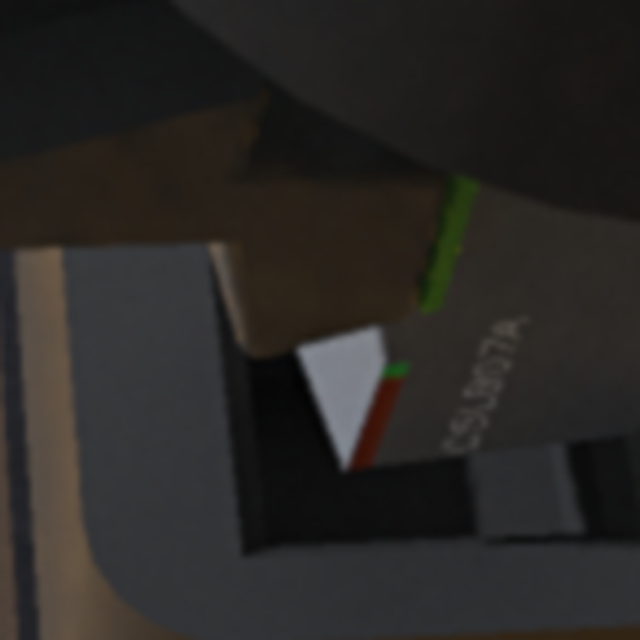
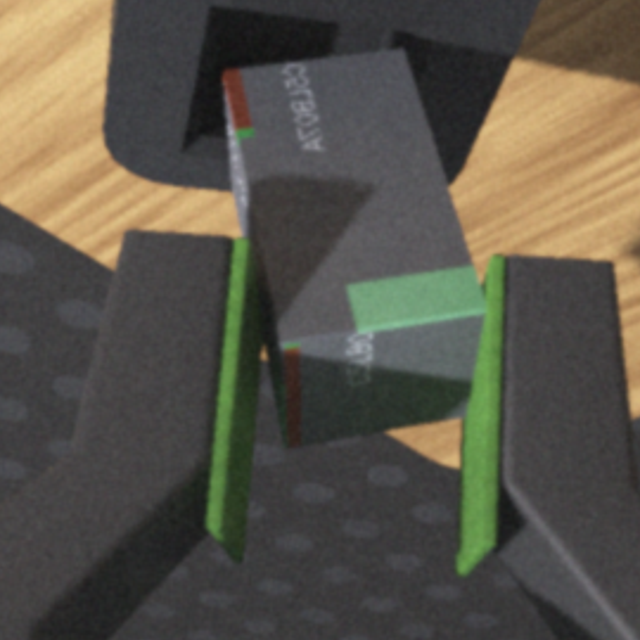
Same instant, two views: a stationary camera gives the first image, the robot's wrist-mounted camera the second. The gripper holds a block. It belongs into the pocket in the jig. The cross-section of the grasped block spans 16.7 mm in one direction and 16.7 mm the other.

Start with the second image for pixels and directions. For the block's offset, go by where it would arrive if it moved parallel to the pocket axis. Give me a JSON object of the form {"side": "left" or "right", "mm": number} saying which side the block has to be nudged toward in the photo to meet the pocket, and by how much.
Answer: {"side": "left", "mm": 1.0}

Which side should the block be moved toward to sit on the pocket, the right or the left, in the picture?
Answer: left

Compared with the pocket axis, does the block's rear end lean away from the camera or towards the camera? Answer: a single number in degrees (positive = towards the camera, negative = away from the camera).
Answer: 2

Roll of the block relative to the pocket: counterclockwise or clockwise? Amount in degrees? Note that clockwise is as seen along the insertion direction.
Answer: Counterclockwise, 11°

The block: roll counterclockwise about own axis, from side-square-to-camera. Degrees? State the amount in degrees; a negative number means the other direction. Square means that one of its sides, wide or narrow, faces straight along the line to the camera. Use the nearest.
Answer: -10

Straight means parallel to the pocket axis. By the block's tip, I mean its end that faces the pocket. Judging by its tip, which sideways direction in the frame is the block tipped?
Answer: Left
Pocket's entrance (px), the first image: [420, 382]
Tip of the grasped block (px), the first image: [440, 332]
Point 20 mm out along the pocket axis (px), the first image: [462, 150]
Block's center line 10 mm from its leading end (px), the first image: [487, 209]
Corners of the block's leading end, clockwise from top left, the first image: [249, 230], [529, 204], [634, 436], [344, 472]
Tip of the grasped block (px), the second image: [314, 120]
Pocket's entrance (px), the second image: [303, 98]
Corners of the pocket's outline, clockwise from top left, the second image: [224, 19], [416, 45], [371, 166], [198, 146]
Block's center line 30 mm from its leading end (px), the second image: [381, 380]
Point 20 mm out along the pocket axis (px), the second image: [309, 264]
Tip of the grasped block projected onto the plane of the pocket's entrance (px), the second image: [312, 93]
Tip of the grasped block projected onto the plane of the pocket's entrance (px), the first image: [433, 370]
